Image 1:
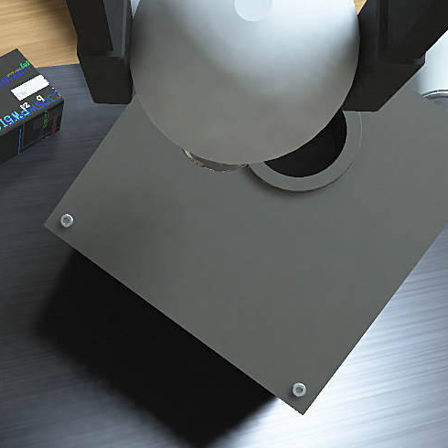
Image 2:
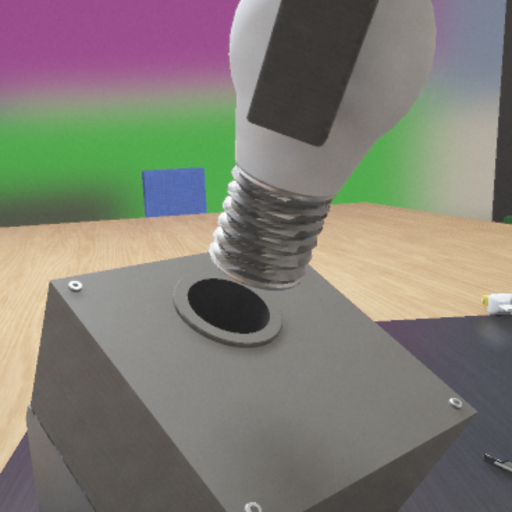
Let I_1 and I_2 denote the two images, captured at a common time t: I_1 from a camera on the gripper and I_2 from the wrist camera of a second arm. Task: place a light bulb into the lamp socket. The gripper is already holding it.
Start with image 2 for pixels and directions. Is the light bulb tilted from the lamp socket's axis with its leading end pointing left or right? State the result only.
right

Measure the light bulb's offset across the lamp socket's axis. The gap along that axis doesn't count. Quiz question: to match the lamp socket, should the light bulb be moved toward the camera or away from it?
Away from it

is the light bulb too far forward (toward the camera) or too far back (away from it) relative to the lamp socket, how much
too far forward, 22.3 mm

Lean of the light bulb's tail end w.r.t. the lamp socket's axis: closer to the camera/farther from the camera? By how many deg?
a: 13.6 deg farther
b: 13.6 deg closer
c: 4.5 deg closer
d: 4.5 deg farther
d

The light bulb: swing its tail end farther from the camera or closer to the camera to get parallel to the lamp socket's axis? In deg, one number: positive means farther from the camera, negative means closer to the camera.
-4.5

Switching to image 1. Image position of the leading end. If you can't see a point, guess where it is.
(222, 125)

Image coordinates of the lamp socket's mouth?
(299, 131)

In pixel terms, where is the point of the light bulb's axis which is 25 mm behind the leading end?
(230, 96)

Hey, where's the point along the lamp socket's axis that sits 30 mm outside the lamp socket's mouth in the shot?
(309, 107)

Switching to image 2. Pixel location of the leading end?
(255, 265)

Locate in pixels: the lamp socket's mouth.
(229, 304)

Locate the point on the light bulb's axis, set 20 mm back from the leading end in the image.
(279, 195)

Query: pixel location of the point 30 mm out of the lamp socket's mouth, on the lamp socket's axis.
(260, 224)

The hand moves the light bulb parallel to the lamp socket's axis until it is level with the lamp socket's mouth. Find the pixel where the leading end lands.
(222, 349)

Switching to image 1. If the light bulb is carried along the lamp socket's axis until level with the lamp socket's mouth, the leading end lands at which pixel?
(223, 146)

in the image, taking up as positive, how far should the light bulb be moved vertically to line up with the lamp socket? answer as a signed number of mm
+3.9 mm

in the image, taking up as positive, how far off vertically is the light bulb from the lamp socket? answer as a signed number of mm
-3.9 mm
